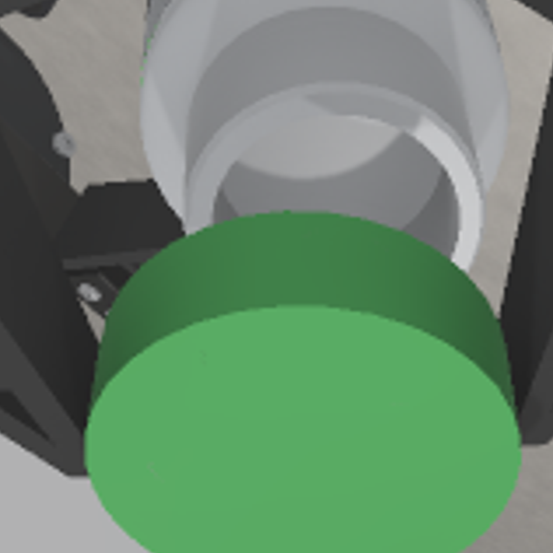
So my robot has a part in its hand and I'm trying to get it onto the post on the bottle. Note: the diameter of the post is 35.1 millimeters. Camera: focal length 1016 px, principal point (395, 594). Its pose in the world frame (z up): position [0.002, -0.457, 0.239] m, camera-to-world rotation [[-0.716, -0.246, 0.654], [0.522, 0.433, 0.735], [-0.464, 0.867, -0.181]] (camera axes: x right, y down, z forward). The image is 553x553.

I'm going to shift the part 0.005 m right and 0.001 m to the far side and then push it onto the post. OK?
Not yet. Swing the part's rear end 2.5° right, pivoting on its leading end. Then make that move, and slide it straight on.
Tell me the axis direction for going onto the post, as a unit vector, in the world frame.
[0.63, 0.00, -0.77]
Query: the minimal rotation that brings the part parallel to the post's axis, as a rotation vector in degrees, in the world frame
[-1, -2, -1]
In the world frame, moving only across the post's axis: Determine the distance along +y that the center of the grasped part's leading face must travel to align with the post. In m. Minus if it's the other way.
0.003
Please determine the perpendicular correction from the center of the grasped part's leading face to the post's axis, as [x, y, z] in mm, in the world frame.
[-2.6, 3.2, -2.2]
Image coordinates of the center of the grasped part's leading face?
(306, 382)
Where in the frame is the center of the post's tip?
(337, 232)
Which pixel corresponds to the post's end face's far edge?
(344, 342)
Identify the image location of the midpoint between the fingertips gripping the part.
(307, 406)
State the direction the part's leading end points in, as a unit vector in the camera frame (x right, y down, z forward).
[-0.05, -0.83, 0.55]
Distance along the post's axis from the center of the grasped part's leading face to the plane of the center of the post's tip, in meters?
0.025 m
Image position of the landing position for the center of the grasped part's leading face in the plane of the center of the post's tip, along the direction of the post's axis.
(297, 227)
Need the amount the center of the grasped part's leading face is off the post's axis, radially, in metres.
0.005 m
